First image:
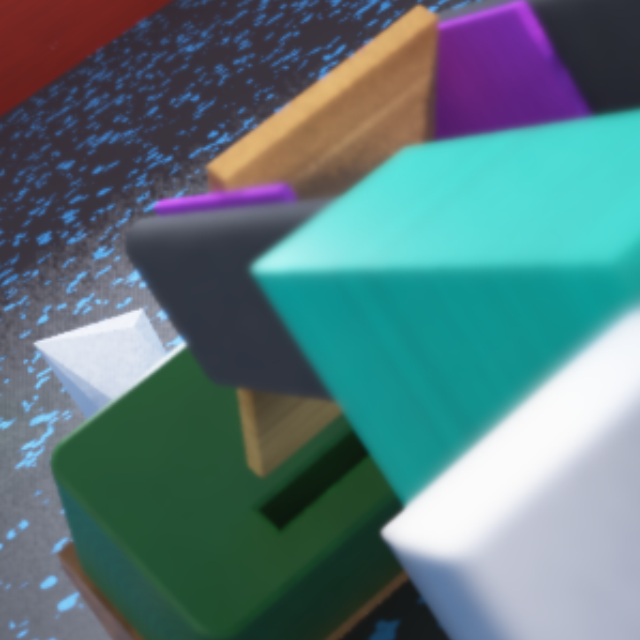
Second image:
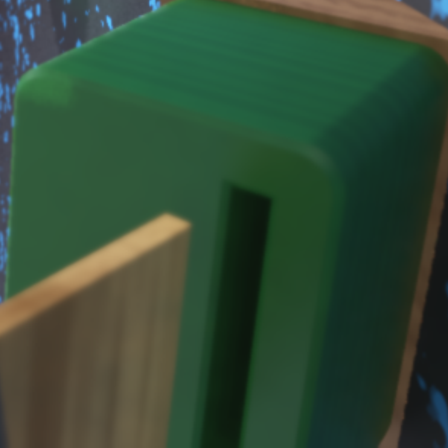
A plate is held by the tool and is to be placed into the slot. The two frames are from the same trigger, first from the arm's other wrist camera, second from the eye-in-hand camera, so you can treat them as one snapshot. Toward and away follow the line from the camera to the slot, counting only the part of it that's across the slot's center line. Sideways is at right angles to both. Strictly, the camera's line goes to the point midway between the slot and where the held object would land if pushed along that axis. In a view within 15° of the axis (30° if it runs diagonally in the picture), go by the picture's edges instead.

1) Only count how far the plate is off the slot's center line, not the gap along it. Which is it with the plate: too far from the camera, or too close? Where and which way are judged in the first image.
Too far from the camera, 2.1 mm.
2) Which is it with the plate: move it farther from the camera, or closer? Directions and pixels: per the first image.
Move it closer to the camera, 2.1 mm.
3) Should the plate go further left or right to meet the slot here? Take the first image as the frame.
right
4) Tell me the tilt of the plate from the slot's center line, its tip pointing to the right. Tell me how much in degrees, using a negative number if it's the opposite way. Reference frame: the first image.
4
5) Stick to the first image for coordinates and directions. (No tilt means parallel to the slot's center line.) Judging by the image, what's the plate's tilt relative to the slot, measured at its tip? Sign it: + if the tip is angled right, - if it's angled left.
4°
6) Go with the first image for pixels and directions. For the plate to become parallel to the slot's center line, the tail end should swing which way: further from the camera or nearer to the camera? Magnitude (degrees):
nearer, 5 deg
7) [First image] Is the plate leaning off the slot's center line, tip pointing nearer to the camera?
yes
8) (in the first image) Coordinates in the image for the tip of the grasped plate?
[339, 403]
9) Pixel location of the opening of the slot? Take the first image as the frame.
[354, 445]
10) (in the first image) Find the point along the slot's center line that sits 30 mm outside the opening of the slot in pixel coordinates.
[365, 340]
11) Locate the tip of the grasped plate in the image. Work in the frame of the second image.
[164, 359]
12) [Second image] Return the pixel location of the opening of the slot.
[230, 335]
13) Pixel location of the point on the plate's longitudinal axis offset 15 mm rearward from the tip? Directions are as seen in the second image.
[69, 425]
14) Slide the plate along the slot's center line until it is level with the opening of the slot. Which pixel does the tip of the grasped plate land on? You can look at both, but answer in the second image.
[201, 322]
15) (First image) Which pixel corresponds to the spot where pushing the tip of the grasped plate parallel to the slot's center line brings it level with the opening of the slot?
[337, 429]
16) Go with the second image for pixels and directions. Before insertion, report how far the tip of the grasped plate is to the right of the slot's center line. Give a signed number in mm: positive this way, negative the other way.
-2.9
